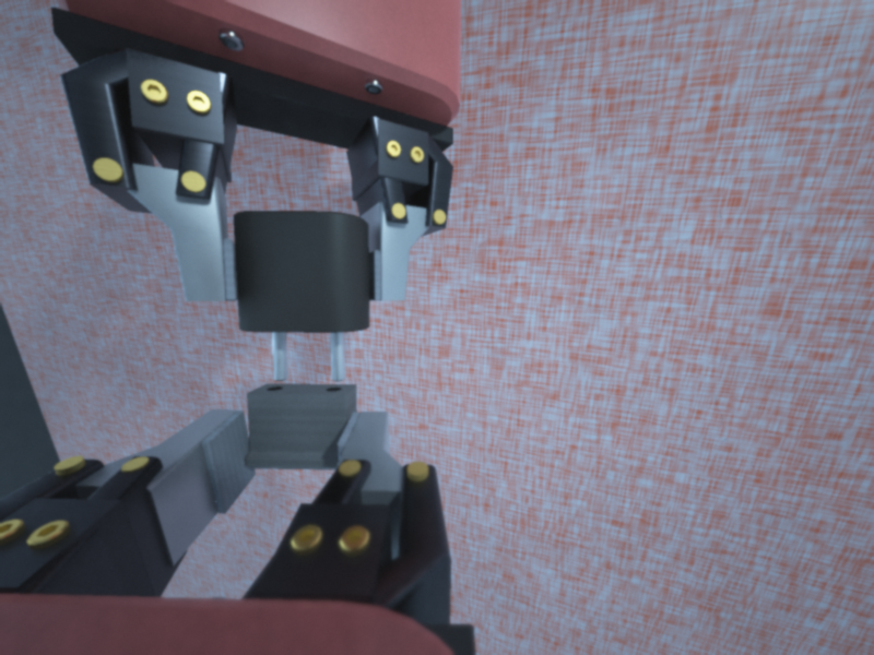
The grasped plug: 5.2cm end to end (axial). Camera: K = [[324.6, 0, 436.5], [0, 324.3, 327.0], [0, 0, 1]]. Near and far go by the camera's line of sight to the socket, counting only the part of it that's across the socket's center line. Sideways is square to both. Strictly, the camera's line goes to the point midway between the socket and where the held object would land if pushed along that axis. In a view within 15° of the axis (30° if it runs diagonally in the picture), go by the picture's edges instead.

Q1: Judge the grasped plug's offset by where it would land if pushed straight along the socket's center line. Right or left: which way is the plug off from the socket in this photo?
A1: It's off to the right.
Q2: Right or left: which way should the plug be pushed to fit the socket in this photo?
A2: It should be pushed to the left.
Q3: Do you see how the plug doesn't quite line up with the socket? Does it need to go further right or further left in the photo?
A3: It needs to go further left.
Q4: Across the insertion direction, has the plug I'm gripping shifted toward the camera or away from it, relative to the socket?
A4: It has shifted away from the camera.
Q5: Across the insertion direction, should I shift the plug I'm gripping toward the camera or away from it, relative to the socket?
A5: I should shift it toward the camera.
